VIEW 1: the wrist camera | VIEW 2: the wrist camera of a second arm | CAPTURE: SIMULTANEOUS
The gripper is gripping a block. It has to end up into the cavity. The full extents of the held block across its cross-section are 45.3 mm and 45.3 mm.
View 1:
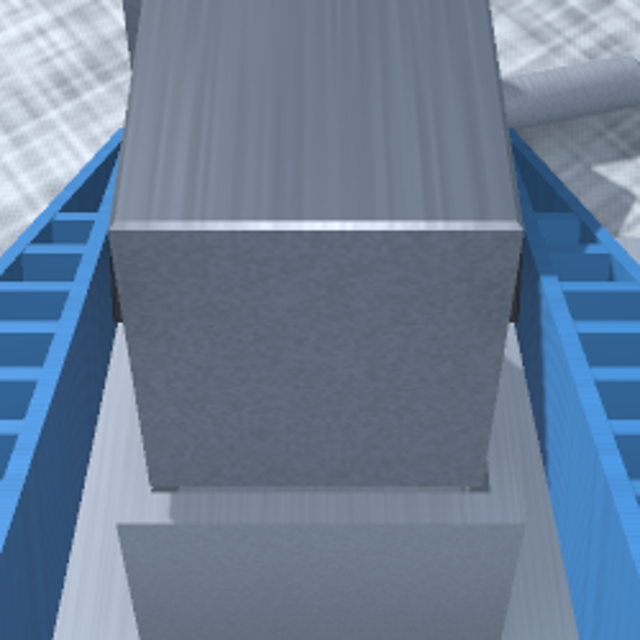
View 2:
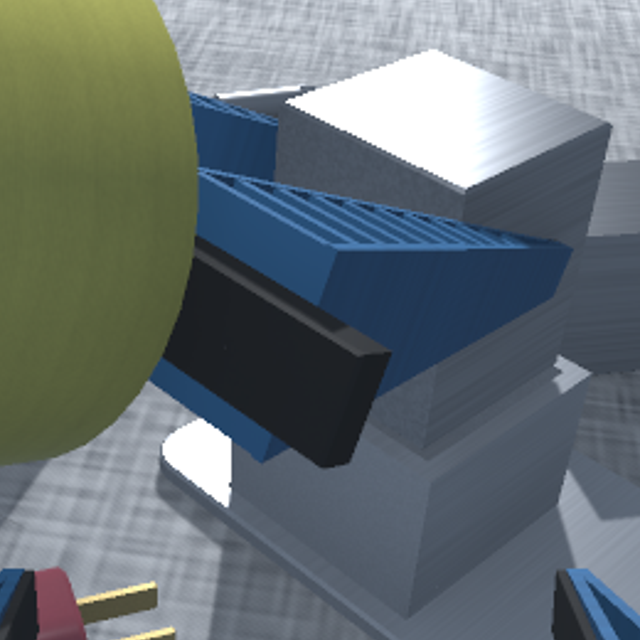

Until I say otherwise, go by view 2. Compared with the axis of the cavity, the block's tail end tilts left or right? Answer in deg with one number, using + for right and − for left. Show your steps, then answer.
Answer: Leading end at (410, 357)
50 mm back along its center line: (441, 148)
If it were straight, that would be at (441, 148)
The difference has a component of 0.0 px right
At about 5.18 px/mm, that's 0.0 / 5.18 = 0.0 mm
Its tail end leans asin(0.0 / 50) = 0° that way
=> 0

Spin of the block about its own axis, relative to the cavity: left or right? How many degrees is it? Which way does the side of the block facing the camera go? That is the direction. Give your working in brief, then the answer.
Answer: Across its leading end, its midline runs from (337, 314) to (489, 405)
Matched to the cavity, that would run from (337, 314) to (489, 405)
So it's rolled about 0°
=> 0°

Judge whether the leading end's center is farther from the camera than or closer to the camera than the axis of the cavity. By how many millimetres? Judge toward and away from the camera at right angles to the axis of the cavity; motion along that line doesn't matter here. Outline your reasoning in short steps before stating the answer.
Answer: View 2: leading end at (410, 357), cavity at (414, 363)
View 1: leading end at (316, 342), cavity at (320, 342)
Let g be the gap along the axis, d the offset away from view 2's camera, and s the offset to the right in view 2
s ≈ -1.2 mm
In view 2 it looks 1.1 mm out along the axis: 0.82 g + 0.58 d = 1.1
In view 1 it looks -0.7 mm across the axis (right is positive): -0.59 d + 0.81 s = -0.7
Solving: g = 1.7 mm, d = -0.5 mm
=> 0.5 mm closer

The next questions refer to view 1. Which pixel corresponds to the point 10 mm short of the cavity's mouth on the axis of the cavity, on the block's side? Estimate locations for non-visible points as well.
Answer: (320, 303)

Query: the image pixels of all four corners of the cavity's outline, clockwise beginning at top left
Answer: (178, 216), (461, 216), (490, 492), (151, 492)

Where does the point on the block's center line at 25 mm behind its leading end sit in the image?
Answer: (316, 239)

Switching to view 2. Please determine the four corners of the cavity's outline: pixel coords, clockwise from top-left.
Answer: (264, 355), (404, 282), (564, 371), (428, 461)

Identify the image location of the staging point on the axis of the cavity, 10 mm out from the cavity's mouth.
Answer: (420, 325)

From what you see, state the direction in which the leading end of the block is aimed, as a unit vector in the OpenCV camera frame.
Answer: [-0.07, 0.81, 0.59]

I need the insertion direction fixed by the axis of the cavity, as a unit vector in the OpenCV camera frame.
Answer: [-0.07, 0.81, 0.59]

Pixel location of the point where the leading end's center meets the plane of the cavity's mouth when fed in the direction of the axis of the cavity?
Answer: (409, 364)

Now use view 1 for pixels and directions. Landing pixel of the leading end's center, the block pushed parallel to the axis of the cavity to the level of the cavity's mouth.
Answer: (316, 348)
